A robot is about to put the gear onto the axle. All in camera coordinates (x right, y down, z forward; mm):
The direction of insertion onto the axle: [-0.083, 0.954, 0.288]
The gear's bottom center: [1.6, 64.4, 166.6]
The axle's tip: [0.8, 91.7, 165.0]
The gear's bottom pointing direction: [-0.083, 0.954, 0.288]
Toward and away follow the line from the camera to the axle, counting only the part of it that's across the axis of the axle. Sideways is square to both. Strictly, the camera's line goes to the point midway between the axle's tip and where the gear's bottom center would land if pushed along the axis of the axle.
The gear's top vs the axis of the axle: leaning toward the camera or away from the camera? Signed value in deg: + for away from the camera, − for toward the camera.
0
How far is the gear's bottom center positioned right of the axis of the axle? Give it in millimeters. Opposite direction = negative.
-2.1
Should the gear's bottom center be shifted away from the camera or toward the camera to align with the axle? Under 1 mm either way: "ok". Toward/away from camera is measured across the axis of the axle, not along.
toward
